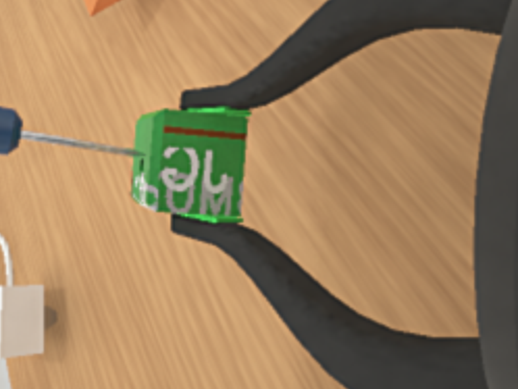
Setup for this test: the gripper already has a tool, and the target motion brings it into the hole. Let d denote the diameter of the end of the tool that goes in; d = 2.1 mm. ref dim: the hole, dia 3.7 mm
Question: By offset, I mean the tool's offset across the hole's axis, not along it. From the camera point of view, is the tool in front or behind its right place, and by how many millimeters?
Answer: In front, 3.9 mm

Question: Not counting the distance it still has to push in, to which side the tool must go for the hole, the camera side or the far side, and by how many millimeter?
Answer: To the far side, 3.9 mm.

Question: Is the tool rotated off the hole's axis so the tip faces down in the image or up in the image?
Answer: down
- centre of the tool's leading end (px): (145, 155)
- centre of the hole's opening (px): (141, 165)
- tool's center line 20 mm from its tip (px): (63, 141)
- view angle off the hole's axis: 75.6°
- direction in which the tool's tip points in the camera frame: [0.93, 0.16, 0.34]

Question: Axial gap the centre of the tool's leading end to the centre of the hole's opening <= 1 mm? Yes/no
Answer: yes
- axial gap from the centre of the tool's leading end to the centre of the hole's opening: 0.2 mm
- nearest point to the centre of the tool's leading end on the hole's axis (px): (141, 165)
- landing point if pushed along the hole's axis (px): (146, 155)
